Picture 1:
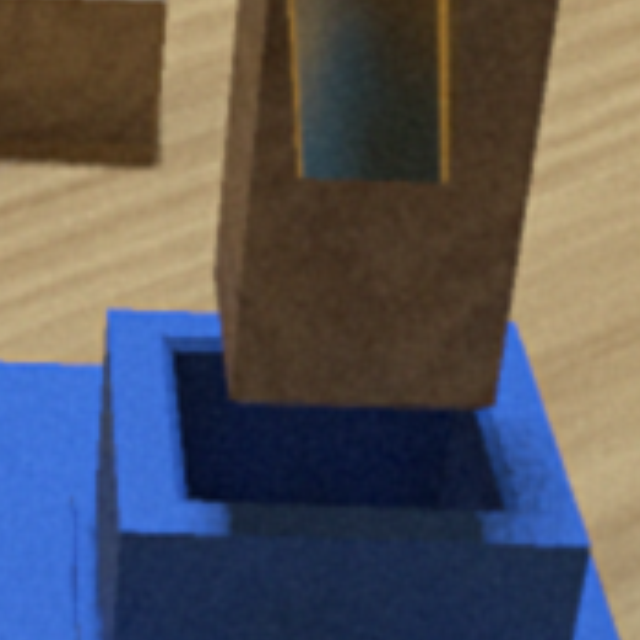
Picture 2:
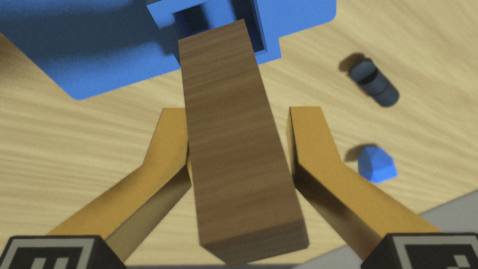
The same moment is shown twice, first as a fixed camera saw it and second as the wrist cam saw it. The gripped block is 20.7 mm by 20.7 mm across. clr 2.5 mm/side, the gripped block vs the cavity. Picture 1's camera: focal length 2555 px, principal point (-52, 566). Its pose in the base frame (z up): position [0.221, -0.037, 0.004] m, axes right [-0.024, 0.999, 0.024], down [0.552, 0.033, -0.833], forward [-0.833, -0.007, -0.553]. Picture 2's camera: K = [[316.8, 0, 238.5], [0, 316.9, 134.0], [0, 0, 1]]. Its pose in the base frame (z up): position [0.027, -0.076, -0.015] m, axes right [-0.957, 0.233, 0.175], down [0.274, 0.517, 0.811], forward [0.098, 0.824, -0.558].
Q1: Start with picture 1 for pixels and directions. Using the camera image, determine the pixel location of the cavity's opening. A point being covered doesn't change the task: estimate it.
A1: (331, 419)

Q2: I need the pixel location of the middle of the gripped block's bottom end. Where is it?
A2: (347, 349)

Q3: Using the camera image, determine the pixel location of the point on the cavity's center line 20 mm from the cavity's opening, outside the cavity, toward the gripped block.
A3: (358, 201)

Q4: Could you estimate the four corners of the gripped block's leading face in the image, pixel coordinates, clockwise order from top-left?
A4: (224, 292), (446, 298), (479, 410), (240, 403)

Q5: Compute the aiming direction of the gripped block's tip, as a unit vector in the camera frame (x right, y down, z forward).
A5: [-0.02, 0.83, 0.55]

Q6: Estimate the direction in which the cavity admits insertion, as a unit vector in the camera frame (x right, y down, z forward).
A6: [-0.02, 0.83, 0.55]

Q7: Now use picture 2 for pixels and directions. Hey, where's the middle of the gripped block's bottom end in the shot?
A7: (219, 52)

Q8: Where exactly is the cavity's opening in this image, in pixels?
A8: (222, 35)

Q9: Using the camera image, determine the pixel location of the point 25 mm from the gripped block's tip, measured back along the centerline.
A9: (232, 111)

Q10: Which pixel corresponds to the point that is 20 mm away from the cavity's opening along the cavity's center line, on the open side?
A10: (232, 76)

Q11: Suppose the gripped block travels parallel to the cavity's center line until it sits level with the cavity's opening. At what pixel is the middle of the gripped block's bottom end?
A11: (216, 37)

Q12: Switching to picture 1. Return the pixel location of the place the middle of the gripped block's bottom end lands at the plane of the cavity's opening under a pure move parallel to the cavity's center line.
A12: (336, 432)

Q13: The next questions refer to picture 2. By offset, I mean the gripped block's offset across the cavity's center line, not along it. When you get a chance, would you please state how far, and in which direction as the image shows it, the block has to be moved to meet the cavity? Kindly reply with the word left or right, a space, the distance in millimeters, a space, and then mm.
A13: right 2 mm

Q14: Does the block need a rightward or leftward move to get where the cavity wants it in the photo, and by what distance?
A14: Rightward, 2 mm

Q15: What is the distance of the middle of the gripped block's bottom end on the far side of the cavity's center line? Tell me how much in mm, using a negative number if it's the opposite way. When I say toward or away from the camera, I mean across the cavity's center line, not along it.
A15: 0

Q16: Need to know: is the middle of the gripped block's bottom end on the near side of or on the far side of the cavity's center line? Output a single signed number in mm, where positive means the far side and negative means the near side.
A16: 0

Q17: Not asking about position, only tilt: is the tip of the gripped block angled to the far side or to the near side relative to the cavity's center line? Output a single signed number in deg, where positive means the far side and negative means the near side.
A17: 0

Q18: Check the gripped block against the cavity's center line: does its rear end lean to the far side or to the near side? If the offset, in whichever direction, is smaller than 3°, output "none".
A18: none

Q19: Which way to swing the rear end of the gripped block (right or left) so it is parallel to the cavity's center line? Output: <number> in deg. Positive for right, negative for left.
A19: 0

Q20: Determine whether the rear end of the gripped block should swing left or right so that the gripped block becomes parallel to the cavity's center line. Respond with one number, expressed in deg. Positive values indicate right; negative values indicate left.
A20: 0

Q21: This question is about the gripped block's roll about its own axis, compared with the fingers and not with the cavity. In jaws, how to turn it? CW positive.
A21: +13°

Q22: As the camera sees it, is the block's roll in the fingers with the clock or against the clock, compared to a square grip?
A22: against the clock

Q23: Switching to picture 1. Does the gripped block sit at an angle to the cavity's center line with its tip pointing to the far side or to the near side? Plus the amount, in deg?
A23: 0°
